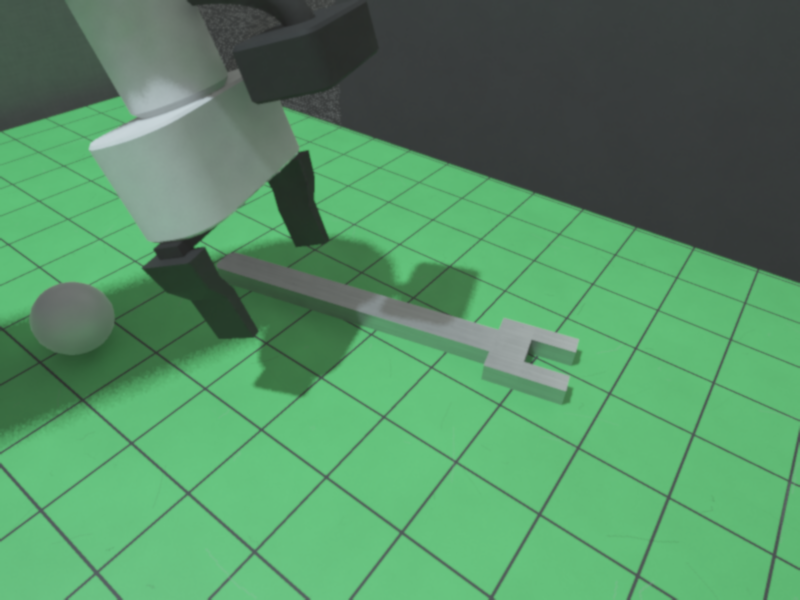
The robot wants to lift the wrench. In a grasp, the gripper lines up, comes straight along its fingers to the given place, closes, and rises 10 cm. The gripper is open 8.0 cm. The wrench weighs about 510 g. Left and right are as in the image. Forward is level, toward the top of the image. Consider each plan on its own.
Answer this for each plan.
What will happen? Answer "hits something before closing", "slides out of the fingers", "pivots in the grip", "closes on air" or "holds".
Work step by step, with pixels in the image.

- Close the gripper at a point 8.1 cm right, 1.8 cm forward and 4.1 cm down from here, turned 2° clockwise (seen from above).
Open fingertips: [399, 363] and [439, 283]
Their height above the table: 0.7 cm
Way in: clear.
The fingers overlap it by 0.9 cm from their tips.
Width at the pads: 2.0 cm
Once gripped, the pads press on it head-on.
Weight: about 510 g
Center of mass: [396, 317]
The pads can hold that.
Answer: holds

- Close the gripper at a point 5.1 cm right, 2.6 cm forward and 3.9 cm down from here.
Open fingertips: [350, 349] and [394, 271]
Their height above the table: 0.9 cm
Way in: clear.
The fingers overlap it by 0.7 cm from their tips.
Width at the pads: 2.0 cm
Once gripped, the pads press on it about 10° from head-on.
Weight: about 510 g
Center of mass: [396, 317]
The pads can hold that.
Answer: holds

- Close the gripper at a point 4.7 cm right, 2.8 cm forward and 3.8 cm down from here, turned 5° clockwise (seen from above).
Open fingertips: [338, 345] and [394, 271]
Their height above the table: 1.0 cm
Way in: clear.
The fingers overlap it by 0.6 cm from their tips.
Width at the pads: 1.9 cm
Once gripped, the pads press on it head-on.
Weight: about 510 g
Center of mass: [396, 317]
The pads can hold that.
Answer: holds

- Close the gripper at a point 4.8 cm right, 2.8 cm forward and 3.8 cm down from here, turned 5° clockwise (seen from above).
Open fingertips: [339, 345] and [394, 271]
Their height above the table: 1.0 cm
Way in: clear.
The fingers overlap it by 0.6 cm from their tips.
Width at the pads: 1.9 cm
Once gripped, the pads press on it head-on.
Weight: about 510 g
Center of mass: [396, 317]
The pads can hold that.
Answer: holds

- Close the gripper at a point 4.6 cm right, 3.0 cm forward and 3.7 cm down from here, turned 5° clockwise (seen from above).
Open fingertips: [336, 341] and [391, 267]
Their height above the table: 1.1 cm
Way in: clear.
The fingers overlap it by 0.5 cm from their tips.
Width at the pads: 1.9 cm
Once gripped, the pads press on it head-on.
Weight: about 510 g
Center of mass: [396, 317]
The pads can hold that.
Answer: holds

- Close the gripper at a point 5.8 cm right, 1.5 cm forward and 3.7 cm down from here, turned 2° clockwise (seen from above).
Open fingertips: [360, 361] and [406, 279]
Their height above the table: 1.2 cm
Way in: clear.
The fingers overlap it by 0.4 cm from their tips.
Width at the pads: 1.9 cm
Once gripped, the pads press on it head-on.
Weight: about 510 g
Center of mass: [396, 317]
The pads can hold that.
Answer: holds
